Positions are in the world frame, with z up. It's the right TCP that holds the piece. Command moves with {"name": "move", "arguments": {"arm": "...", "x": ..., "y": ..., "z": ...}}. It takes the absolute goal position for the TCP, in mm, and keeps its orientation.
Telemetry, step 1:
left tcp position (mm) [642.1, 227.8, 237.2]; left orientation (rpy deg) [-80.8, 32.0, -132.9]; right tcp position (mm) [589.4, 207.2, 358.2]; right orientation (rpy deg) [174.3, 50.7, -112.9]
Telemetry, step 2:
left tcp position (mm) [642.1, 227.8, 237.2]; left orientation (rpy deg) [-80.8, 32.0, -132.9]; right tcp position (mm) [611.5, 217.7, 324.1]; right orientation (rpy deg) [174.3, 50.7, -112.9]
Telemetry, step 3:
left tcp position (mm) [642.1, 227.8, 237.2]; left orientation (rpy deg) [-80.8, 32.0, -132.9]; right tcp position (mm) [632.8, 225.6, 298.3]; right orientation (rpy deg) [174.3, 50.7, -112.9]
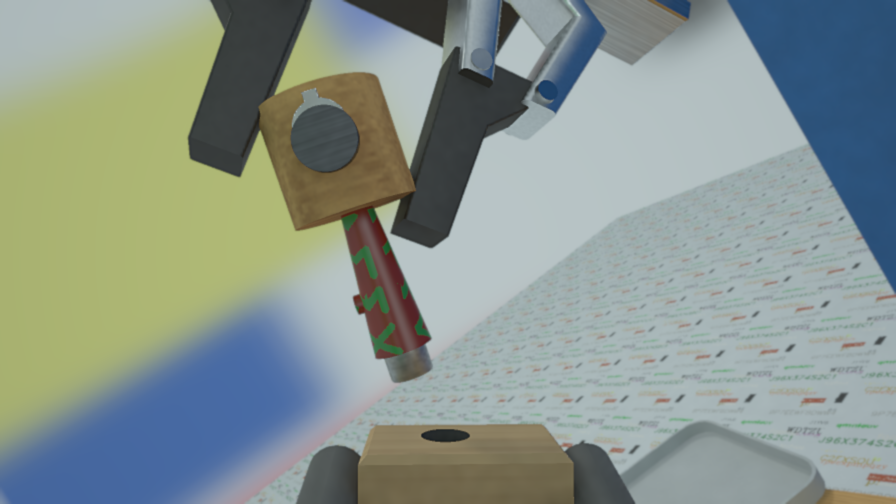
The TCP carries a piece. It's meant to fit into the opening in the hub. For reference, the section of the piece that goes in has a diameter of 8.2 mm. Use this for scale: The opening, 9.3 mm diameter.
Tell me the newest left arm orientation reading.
[-80.8, 32.0, -132.9]

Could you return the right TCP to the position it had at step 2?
{"name": "move", "arguments": {"arm": "right", "x": 611.5, "y": 217.7, "z": 324.1}}
